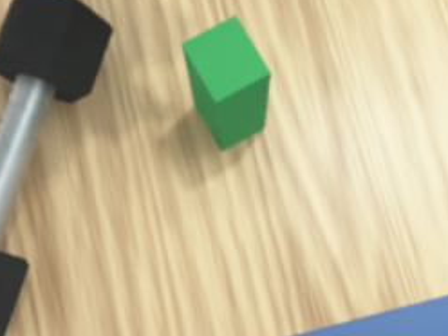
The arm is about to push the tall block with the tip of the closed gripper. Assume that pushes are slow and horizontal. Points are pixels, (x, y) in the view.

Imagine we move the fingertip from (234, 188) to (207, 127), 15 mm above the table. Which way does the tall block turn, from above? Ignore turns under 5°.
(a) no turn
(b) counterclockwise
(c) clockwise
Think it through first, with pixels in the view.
In the view, it goes mostly up.
The center of mass is at (227, 91). Projected to the push's height, it's at (229, 109).
The push's line passes left of the center of mass.
Pushing up, left of the center of mass, turns it clockwise.
Answer: c
